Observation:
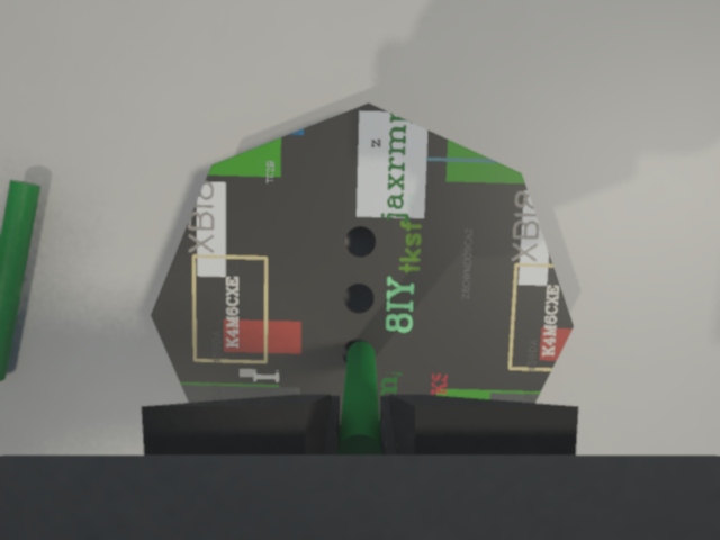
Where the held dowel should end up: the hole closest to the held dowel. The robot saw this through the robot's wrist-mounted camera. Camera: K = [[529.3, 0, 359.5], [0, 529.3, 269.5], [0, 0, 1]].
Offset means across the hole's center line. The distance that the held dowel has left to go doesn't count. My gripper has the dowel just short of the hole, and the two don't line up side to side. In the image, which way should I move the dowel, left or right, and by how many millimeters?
Left, 1.0 mm

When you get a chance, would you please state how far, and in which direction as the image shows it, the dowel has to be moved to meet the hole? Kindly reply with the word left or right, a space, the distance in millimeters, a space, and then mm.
left 1.0 mm
